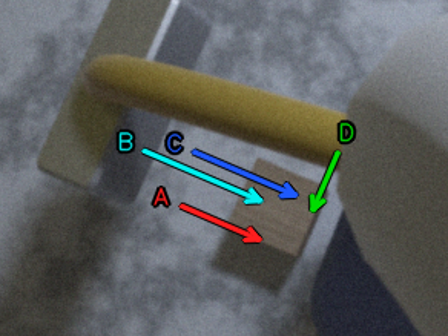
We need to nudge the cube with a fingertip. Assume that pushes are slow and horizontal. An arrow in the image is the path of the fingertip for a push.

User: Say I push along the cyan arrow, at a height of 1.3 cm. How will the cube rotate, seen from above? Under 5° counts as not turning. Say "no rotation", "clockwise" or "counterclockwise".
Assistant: no rotation

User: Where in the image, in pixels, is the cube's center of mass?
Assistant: (279, 209)

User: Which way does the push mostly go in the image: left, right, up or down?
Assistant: right

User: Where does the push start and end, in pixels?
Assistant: From (144, 150) to (259, 200)
